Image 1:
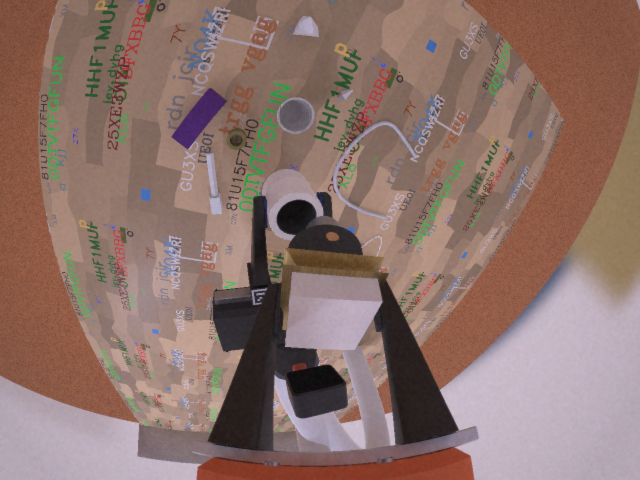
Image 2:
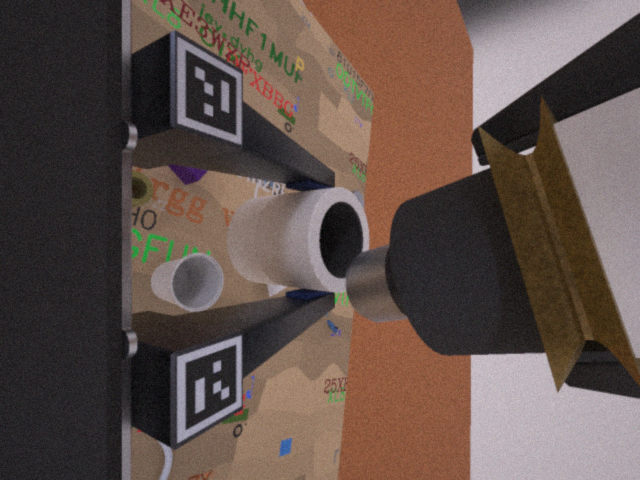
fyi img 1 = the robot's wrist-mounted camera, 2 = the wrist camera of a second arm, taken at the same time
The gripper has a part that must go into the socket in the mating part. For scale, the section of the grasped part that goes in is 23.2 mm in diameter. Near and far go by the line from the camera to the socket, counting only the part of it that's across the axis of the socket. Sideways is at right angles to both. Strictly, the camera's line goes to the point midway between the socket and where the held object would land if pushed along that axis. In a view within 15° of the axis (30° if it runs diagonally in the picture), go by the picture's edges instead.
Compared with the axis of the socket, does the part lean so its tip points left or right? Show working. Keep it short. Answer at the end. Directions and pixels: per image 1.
Tip at (323, 227)
50 mm back along its center line: (326, 287)
If it were straight, that would be at (352, 280)
The difference has a component of 26.5 px left
At about 1.92 px/mm, that's 26.5 / 1.92 = 13.8 mm
Its tail end leans asin(13.8 / 50) = 16° that way, so its tip points right
So: right
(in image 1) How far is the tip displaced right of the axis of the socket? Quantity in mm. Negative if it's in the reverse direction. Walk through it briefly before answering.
Tip at (323, 227), socket at (296, 217)
Gap along the axis ≈ 10.6 mm
Pushed straight in, it lands at (318, 219)
Its miss has a component of 19.2 px right
Scale that way ≈ 1.47 px/mm
Offset = 19.2 / 1.47 = 13.1 mm
So: 13.1
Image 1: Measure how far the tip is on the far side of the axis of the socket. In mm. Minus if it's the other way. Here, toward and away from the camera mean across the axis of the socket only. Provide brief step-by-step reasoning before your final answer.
Image 1: tip at (323, 227), socket at (296, 217)
Image 2: tip at (364, 287), socket at (343, 240)
Let g be the gap along the axis, d the offset away from image 1's camera, and s the offset to the right in image 1
s ≈ 13.1 mm
In image 1 it looks 13.0 mm out along the axis: 0.56 g + 0.83 d - 0.06 s = 13.0
In image 2 it looks 7.2 mm out along the axis: 0.82 g - 0.51 d + 0.25 s = 7.2
Solving: g = 10.6 mm, d = 9.4 mm
So: 9.4
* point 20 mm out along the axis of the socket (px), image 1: (303, 234)
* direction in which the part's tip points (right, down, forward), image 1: [-0.01, -0.65, 0.76]
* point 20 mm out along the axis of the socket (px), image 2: (394, 240)
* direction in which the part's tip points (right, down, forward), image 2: [-0.70, 0.26, 0.67]
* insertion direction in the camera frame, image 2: [-0.78, 0.00, 0.62]
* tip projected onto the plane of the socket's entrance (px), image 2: (338, 284)
